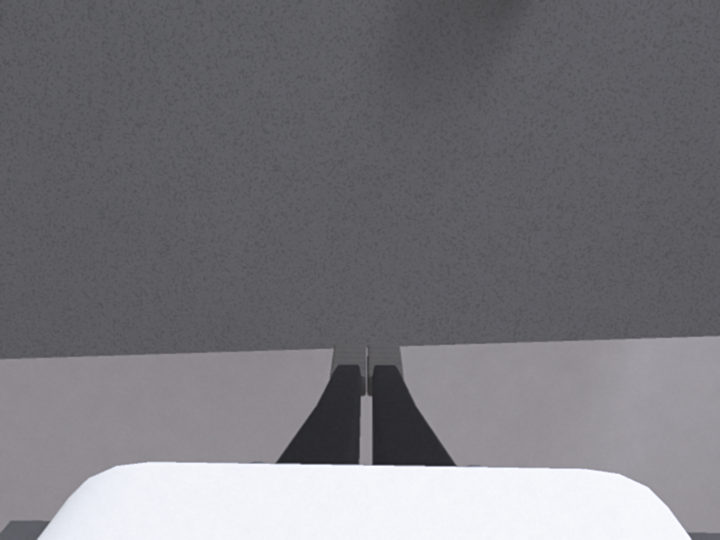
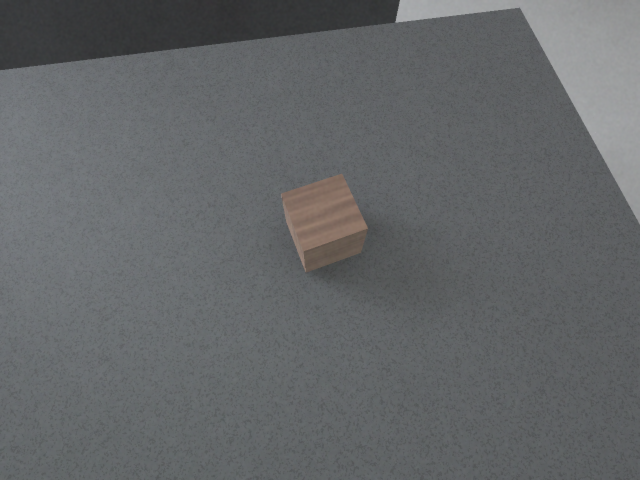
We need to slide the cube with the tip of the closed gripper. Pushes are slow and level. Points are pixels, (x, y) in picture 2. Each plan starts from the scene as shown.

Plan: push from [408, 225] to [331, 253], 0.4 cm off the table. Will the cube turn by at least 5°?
Yes.

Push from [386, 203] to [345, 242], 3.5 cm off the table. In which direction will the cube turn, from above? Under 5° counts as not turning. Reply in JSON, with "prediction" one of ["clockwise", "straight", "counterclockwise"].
{"prediction": "clockwise"}

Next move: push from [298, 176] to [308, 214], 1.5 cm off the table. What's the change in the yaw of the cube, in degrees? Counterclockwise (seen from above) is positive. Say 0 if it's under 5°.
13

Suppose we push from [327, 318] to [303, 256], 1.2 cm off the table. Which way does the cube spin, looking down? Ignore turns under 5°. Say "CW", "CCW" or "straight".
CW

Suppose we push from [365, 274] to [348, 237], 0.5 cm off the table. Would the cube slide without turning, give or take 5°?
No

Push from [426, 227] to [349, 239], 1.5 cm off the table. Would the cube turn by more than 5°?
Yes.

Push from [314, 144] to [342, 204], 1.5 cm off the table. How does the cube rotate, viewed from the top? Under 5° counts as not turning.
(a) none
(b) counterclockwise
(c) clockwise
c

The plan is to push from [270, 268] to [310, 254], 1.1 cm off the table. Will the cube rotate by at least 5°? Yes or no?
Yes

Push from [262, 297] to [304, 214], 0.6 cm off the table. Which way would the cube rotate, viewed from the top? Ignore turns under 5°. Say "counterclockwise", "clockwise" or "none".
clockwise
